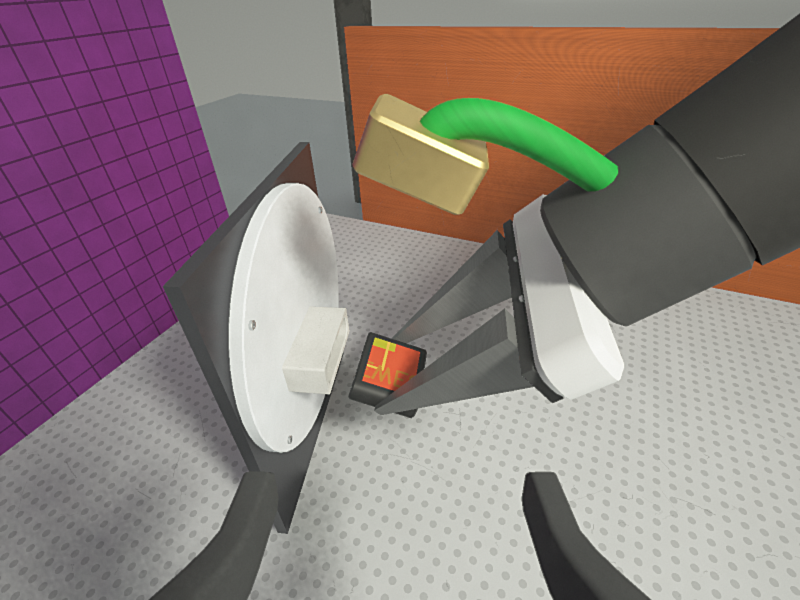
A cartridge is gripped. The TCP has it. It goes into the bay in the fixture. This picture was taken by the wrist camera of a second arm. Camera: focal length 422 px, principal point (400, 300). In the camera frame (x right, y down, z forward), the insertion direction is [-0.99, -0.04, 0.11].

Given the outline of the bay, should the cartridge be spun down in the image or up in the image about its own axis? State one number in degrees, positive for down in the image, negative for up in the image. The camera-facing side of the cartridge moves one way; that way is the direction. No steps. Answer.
-1

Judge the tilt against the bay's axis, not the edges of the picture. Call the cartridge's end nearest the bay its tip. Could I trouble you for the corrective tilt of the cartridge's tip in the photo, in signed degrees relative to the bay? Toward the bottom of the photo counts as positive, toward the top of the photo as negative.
+14°

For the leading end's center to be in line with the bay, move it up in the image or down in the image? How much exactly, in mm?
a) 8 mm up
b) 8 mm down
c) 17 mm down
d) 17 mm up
a

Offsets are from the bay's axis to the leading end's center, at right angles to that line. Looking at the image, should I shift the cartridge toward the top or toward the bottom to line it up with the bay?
Shift it toward the top of the image.

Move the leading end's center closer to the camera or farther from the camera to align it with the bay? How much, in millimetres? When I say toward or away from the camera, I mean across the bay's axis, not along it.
Unclear from this view: somewhere between 1 mm farther and 13 mm farther. A closer look or another angle would help.

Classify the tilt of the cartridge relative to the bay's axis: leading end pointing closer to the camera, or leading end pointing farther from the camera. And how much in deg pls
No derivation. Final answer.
Closer, 12 degrees
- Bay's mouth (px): (338, 348)
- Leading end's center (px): (358, 362)
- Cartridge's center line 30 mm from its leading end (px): (403, 377)
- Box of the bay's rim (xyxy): [327, 318, 347, 382]
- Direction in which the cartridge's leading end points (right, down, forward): [-0.95, -0.31, -0.06]
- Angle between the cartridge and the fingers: 61 degrees
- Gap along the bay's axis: 17 mm
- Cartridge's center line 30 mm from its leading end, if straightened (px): (405, 365)
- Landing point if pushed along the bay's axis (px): (333, 361)
